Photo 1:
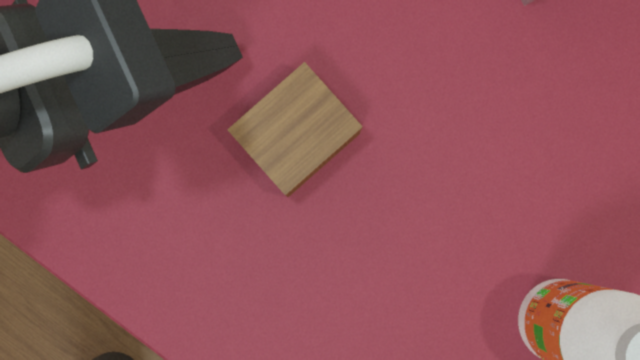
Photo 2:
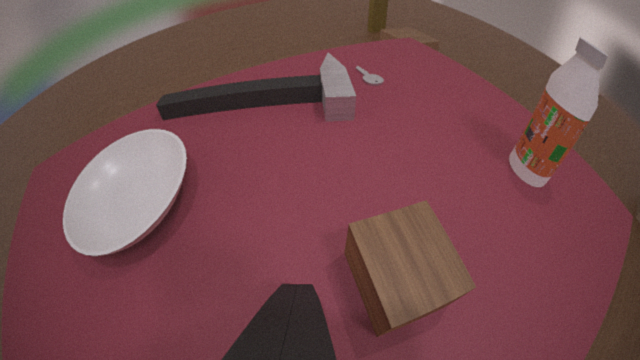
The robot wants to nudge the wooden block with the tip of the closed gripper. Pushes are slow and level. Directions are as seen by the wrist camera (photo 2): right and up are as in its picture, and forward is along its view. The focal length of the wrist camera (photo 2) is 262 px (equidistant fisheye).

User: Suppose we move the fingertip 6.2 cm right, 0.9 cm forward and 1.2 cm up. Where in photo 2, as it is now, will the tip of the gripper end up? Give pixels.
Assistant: [408, 268]

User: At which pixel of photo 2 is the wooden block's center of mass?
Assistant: [403, 270]

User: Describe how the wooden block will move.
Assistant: It slides along with almost no turn.

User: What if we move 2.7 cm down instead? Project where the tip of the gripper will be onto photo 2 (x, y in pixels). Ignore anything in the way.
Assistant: [299, 337]
